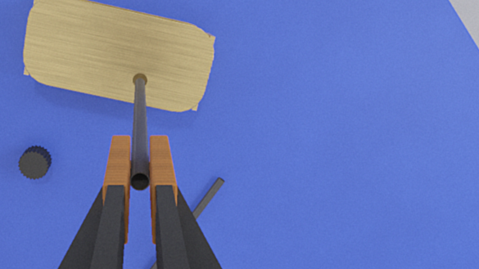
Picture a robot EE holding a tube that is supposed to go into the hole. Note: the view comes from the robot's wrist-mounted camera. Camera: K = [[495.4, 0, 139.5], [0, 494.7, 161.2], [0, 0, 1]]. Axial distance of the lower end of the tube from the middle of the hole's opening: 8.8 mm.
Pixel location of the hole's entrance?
(139, 80)

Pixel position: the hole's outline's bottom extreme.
(139, 87)

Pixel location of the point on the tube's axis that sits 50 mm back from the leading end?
(139, 100)

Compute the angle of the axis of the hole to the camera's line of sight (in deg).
10 deg

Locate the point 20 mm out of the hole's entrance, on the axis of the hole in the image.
(139, 86)

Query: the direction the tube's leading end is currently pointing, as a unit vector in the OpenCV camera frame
[0.00, -0.33, 0.95]

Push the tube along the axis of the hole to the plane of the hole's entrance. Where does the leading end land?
(139, 80)

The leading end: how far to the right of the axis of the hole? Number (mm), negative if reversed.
0.0
